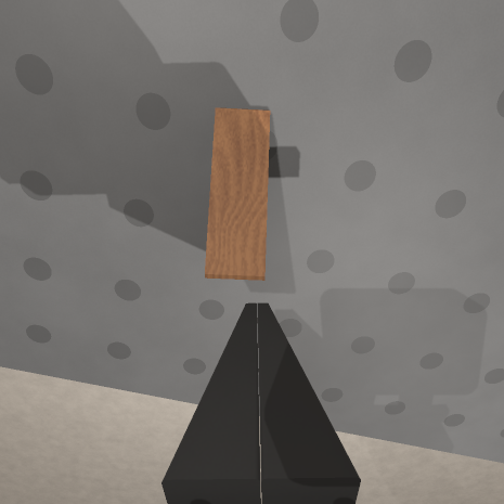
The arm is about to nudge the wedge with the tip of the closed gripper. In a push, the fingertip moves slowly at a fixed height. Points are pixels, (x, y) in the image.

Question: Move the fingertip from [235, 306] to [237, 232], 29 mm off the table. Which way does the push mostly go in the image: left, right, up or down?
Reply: up

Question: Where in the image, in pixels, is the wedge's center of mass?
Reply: [239, 203]

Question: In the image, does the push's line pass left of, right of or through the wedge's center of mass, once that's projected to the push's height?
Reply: Through it

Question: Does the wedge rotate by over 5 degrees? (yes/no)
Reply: no
